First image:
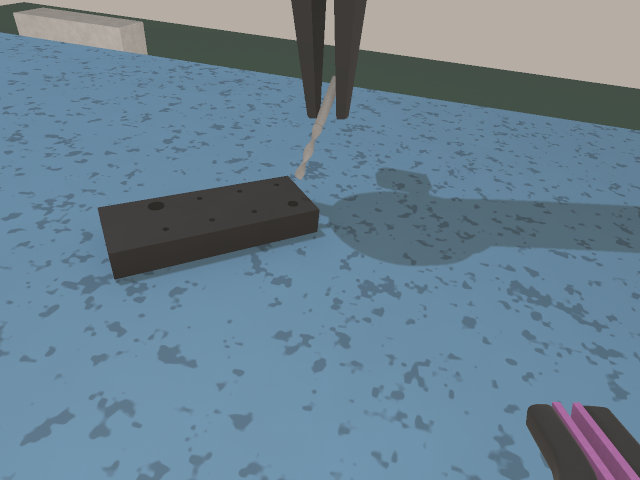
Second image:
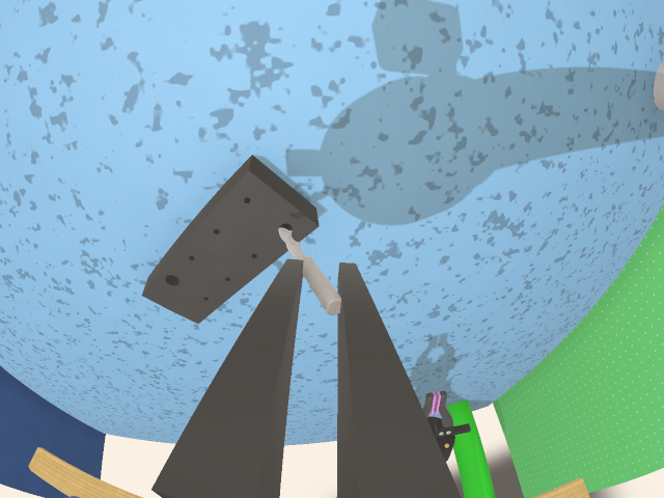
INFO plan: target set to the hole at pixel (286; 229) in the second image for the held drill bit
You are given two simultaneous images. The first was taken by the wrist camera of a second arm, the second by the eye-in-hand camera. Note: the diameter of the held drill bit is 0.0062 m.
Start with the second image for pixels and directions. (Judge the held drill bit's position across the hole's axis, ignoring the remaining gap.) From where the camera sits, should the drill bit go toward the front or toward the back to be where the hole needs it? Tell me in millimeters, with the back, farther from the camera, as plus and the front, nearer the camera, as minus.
+10.2 mm
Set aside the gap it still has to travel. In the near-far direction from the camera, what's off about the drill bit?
It's too near the camera.
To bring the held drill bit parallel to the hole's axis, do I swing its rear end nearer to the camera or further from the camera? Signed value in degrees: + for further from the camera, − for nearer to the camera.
19
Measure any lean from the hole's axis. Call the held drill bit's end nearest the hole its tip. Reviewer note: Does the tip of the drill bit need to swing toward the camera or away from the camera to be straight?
The tip needs to swing 19° toward the camera.
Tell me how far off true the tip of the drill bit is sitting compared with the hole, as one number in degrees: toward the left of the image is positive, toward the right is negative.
12°
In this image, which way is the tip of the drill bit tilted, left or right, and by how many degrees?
Left, 12 degrees
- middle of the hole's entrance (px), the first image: (293, 203)
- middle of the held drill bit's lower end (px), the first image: (298, 177)
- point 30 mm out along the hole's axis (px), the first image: (295, 162)
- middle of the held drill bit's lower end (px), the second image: (284, 230)
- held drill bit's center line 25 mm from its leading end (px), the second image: (297, 251)
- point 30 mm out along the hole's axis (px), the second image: (287, 268)
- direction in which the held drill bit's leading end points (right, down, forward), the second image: [-0.36, -0.39, 0.85]
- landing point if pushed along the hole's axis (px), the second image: (284, 213)
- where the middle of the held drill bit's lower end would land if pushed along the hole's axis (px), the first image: (297, 196)
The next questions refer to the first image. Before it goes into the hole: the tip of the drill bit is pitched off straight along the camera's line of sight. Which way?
Toward the lens
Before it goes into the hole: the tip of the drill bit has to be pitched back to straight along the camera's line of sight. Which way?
Away from the lens
